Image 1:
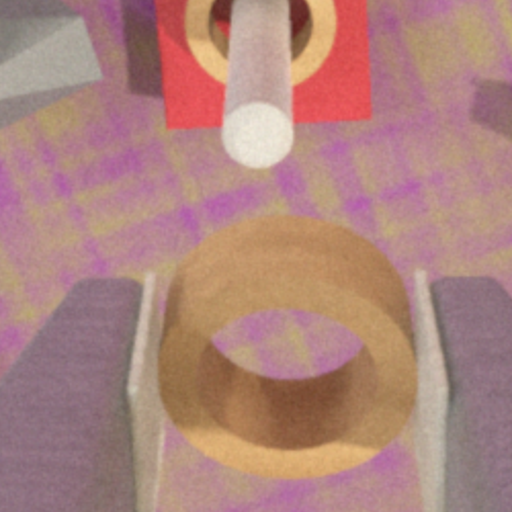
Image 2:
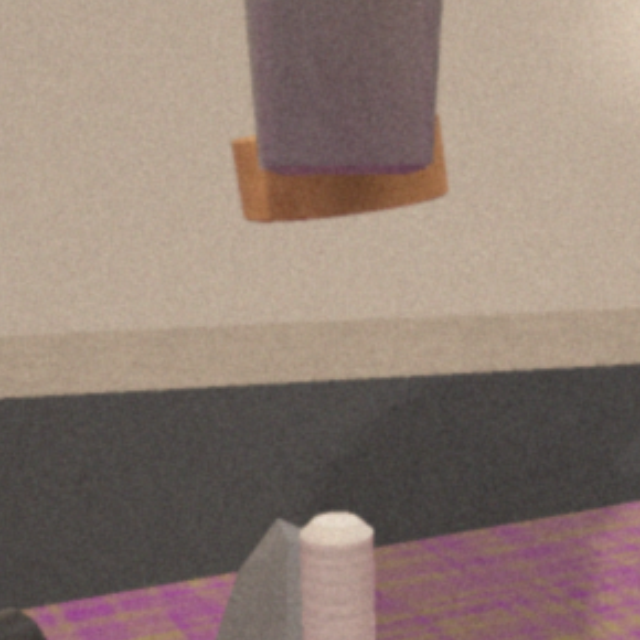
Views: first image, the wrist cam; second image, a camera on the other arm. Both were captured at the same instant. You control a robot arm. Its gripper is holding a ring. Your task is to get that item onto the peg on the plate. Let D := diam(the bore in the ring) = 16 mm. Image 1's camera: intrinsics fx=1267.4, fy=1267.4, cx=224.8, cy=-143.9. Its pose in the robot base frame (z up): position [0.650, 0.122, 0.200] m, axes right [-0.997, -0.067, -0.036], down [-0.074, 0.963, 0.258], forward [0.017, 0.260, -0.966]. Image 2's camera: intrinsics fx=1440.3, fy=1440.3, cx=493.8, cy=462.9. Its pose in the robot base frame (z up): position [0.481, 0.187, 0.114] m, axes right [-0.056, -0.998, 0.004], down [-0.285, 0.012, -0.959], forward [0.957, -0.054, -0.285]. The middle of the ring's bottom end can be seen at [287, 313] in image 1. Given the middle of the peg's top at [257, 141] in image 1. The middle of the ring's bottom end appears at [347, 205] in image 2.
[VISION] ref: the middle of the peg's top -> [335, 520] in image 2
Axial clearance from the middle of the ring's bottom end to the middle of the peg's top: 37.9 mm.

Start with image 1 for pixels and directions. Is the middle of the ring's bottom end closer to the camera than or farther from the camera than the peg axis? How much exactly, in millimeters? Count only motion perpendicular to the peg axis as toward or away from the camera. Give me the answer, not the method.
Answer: closer, 2.2 mm
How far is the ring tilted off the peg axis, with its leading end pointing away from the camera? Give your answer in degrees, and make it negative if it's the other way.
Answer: -7
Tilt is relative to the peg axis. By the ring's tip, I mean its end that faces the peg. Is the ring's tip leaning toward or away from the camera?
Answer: It's leaning toward the camera.
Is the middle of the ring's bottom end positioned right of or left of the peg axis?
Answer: right
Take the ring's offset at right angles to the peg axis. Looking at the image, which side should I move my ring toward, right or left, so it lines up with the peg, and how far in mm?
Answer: Left, 3.3 mm
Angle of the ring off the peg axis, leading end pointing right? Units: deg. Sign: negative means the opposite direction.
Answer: +1
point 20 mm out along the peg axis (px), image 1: [255, 229]
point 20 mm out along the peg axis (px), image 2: [331, 357]
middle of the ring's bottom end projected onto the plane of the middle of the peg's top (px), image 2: [355, 528]
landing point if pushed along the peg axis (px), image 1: [284, 125]
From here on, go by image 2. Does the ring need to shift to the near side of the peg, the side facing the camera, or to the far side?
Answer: far
